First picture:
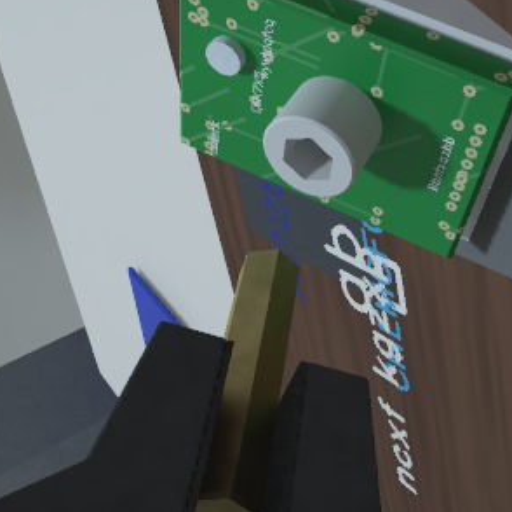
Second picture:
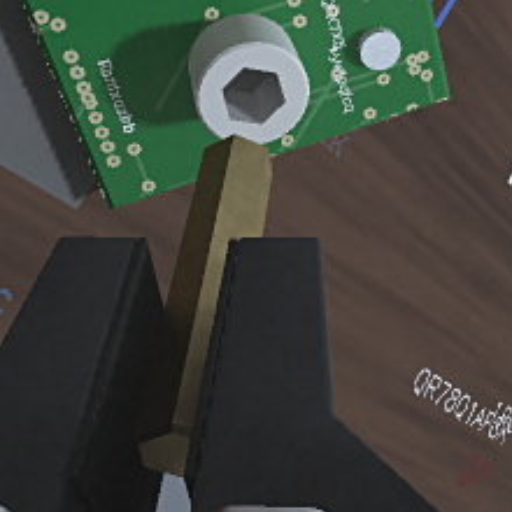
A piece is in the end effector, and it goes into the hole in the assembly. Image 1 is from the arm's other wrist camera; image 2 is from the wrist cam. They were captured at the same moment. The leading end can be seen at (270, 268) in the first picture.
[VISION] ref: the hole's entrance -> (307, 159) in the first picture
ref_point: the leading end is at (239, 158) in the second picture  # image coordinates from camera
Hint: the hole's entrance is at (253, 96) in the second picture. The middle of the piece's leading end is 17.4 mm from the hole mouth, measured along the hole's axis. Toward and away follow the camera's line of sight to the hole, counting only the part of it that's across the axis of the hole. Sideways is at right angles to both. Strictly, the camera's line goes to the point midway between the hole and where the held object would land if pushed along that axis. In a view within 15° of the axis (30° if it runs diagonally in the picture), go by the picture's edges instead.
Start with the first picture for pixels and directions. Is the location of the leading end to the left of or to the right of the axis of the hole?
right
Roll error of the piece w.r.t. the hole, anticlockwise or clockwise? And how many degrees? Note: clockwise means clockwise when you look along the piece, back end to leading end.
clockwise, 10°
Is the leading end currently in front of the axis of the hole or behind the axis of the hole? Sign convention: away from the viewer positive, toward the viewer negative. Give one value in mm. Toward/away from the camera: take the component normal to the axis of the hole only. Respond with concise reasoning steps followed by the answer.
The first picture: leading end at (270, 268), hole at (307, 159)
The second picture: leading end at (239, 158), hole at (253, 96)
Let g be the gap along the axis, d the offset away from the first picture's camera, and s the offset to the right in the first picture
s ≈ 4.0 mm
In the first picture it looks 13.8 mm out along the axis: 0.75 g + 0.66 d - 0.02 s = 13.8
In the second picture it looks 5.7 mm out along the axis: 0.45 g - 0.85 d - 0.26 s = 5.7
Solving: g = 17.4 mm, d = 1.3 mm
Answer: 1.3
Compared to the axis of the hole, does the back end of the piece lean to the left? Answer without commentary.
no
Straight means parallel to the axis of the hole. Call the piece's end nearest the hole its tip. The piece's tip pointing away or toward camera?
away
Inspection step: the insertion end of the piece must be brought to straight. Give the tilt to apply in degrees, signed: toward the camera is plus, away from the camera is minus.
15°
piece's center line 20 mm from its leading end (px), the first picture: (243, 399)
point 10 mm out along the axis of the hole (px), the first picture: (274, 206)
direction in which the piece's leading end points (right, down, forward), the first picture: [0.03, -0.60, 0.80]
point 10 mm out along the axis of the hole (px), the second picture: (265, 134)
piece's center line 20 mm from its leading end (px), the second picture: (207, 315)
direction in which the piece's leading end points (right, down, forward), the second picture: [0.03, -0.60, 0.80]
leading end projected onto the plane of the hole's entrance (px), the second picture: (221, 88)
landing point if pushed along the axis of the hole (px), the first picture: (327, 180)
